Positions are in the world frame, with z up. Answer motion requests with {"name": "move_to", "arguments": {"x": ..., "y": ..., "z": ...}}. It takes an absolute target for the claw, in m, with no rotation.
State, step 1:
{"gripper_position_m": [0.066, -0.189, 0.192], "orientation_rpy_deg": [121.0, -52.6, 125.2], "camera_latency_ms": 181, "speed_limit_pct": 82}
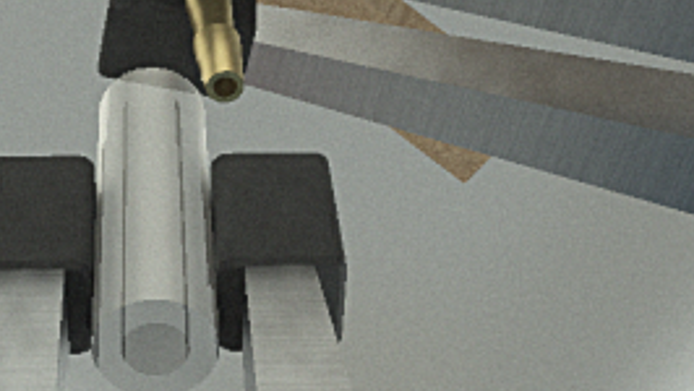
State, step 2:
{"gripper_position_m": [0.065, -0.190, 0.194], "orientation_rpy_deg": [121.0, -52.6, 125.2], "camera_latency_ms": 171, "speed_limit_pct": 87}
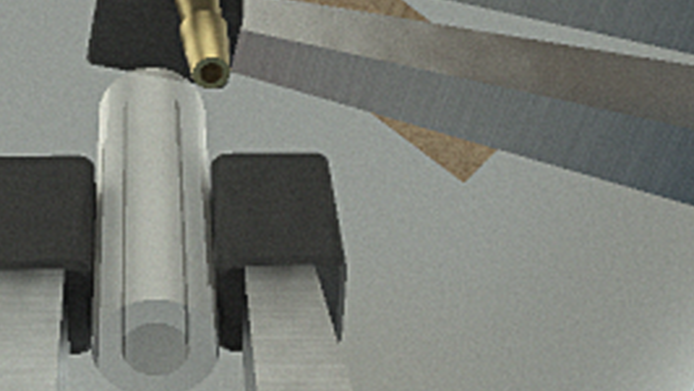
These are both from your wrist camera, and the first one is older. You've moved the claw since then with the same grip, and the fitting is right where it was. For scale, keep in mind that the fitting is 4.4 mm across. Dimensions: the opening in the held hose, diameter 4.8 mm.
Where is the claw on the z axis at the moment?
0.194 m
